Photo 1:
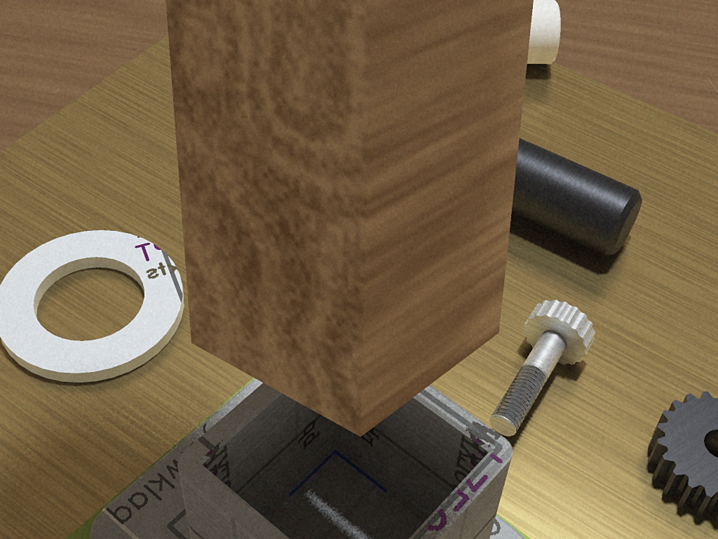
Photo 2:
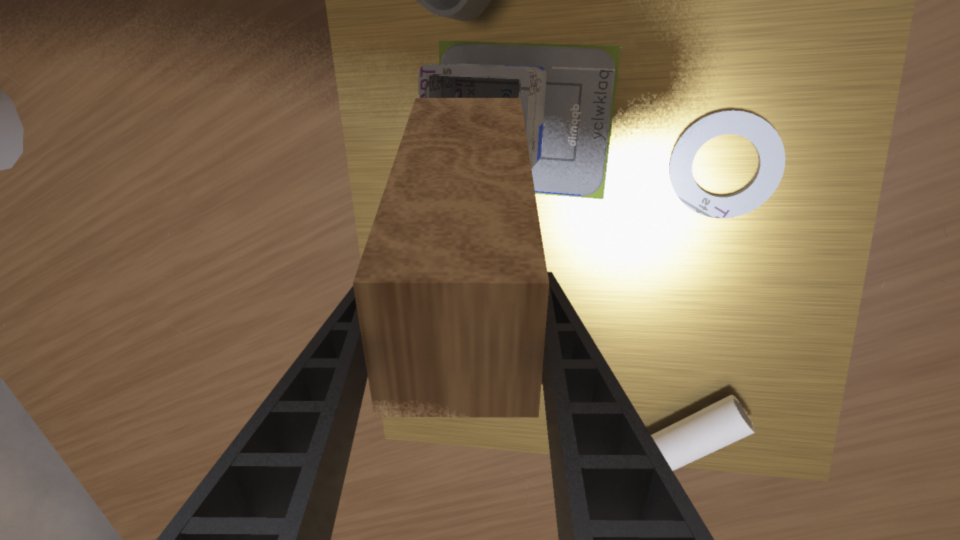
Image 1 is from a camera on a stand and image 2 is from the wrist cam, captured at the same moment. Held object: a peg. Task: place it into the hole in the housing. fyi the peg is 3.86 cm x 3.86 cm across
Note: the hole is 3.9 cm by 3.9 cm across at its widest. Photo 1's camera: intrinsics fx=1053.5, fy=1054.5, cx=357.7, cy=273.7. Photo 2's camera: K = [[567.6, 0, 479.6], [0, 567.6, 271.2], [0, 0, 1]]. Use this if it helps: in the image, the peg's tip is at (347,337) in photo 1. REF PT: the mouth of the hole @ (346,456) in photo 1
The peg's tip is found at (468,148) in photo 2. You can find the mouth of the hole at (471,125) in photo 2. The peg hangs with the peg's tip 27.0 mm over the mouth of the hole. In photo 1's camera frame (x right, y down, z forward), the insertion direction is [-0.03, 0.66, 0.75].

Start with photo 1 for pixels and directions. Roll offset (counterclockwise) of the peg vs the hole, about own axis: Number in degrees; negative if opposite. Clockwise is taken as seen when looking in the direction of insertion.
1
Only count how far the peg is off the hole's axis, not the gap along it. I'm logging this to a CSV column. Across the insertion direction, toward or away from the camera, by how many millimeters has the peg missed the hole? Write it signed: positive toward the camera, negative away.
-8
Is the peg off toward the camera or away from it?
away
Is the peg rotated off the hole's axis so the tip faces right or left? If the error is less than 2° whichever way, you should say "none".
none
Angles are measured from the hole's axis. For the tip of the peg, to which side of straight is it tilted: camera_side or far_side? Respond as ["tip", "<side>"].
["tip", "camera_side"]
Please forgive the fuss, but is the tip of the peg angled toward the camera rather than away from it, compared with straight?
Yes
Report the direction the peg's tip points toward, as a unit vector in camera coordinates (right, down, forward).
[-0.02, 0.86, 0.51]
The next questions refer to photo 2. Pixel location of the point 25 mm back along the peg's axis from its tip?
(466,175)
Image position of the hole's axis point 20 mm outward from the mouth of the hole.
(459,130)
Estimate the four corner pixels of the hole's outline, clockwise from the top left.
(428,75), (519,79), (514,174), (428,167)
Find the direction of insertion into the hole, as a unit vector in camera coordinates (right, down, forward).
[0.23, -0.34, 0.91]
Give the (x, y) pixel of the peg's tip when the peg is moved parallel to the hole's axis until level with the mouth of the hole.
(484,139)
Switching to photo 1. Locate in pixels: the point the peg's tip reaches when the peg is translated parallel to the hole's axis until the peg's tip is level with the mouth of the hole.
(343,422)
